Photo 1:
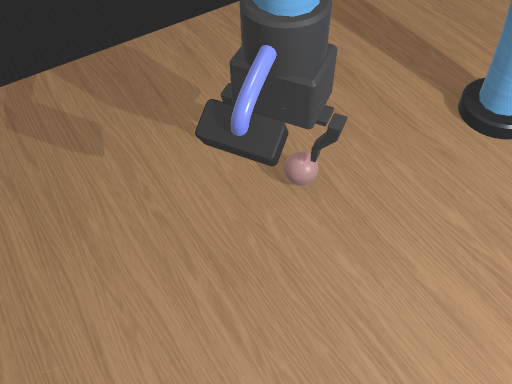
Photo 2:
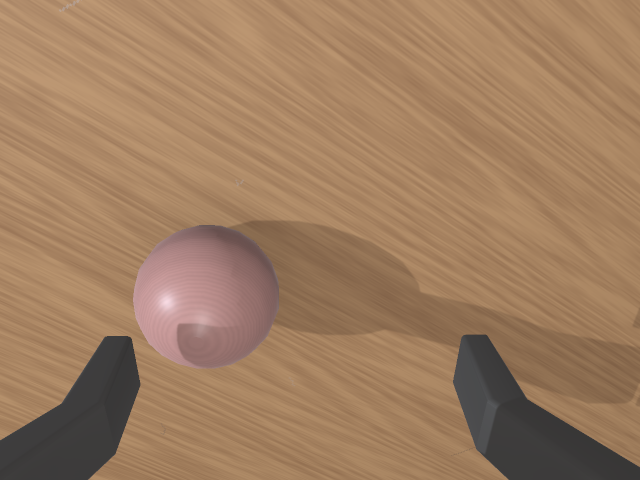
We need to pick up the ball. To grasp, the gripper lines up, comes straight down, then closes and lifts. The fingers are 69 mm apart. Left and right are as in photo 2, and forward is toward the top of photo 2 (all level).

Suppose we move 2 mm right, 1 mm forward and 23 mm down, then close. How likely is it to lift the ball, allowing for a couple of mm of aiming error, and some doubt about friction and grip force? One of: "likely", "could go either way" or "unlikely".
unlikely

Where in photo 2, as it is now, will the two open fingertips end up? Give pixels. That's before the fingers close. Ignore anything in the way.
(169, 295) and (443, 295)

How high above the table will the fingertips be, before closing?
21 mm

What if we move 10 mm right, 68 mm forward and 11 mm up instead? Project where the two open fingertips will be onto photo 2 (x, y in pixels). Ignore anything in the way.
(104, 31) and (612, 40)
